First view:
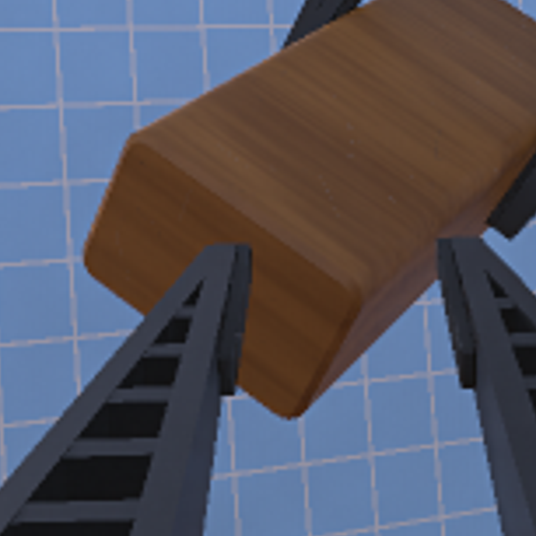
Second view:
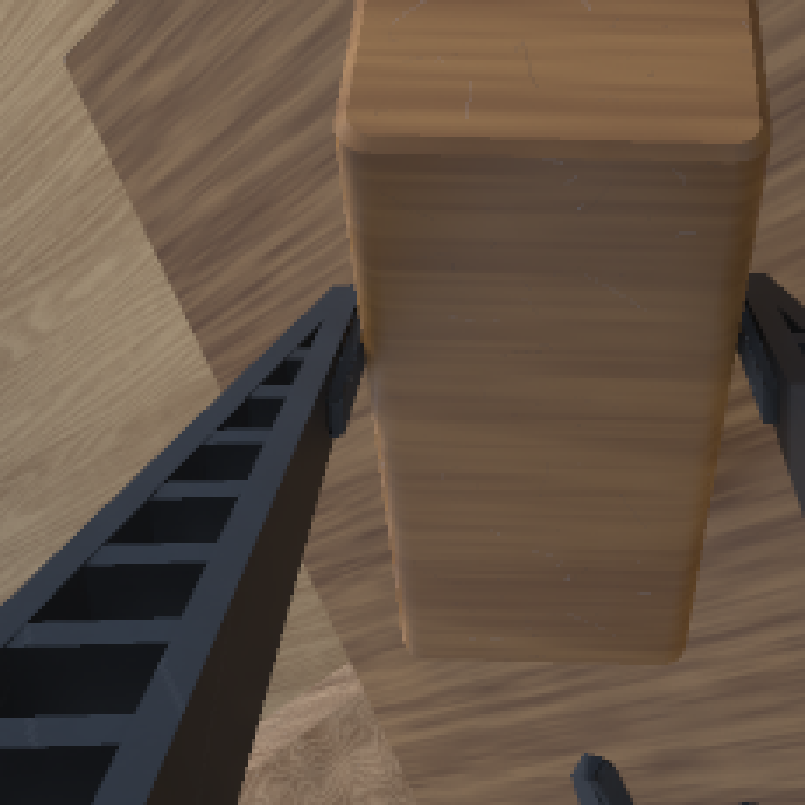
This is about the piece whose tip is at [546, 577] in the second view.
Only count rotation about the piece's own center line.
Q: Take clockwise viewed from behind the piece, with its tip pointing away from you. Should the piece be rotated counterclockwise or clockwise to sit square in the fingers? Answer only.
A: counterclockwise
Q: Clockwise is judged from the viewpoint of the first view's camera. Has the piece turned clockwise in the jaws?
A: no
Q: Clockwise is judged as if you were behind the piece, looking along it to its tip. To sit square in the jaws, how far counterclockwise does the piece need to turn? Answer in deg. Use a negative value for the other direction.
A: 3
